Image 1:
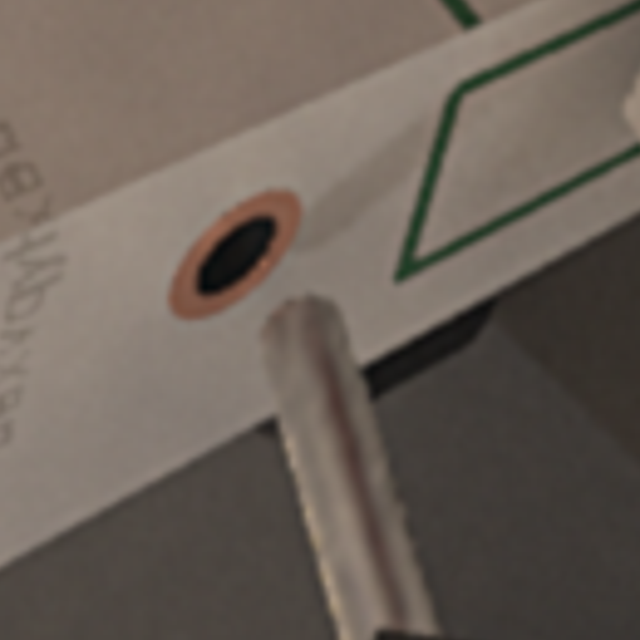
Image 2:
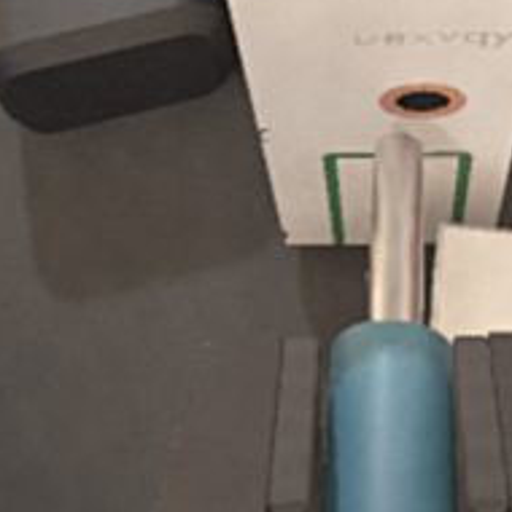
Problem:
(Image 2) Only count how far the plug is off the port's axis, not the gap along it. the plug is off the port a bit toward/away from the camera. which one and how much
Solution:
away, 2.0 mm
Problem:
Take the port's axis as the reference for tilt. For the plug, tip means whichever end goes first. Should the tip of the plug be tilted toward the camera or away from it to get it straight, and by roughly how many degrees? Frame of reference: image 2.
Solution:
Toward the camera, 16°
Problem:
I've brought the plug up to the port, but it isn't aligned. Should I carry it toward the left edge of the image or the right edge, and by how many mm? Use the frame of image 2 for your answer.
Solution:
The right edge, 2.0 mm
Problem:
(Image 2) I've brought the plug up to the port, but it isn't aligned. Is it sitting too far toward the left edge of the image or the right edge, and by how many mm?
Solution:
The left edge, 2.0 mm
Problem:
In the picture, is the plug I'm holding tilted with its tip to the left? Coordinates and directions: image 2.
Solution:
No
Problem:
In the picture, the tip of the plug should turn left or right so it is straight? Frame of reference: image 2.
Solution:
left
